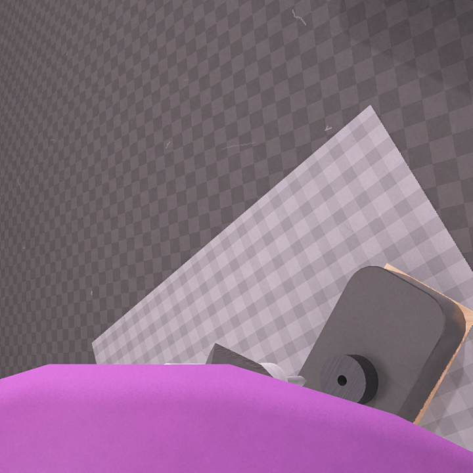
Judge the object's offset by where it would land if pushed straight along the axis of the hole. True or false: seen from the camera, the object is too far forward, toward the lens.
False
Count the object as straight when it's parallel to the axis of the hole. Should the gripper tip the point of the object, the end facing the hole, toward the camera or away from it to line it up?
Toward the camera
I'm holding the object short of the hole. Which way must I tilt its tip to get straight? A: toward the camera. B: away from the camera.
A
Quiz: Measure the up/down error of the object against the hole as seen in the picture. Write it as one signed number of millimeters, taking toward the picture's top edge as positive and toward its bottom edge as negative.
+1 mm
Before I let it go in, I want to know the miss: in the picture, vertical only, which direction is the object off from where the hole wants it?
Up
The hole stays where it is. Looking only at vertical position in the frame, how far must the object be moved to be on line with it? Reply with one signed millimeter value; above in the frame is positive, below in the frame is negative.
-1 mm
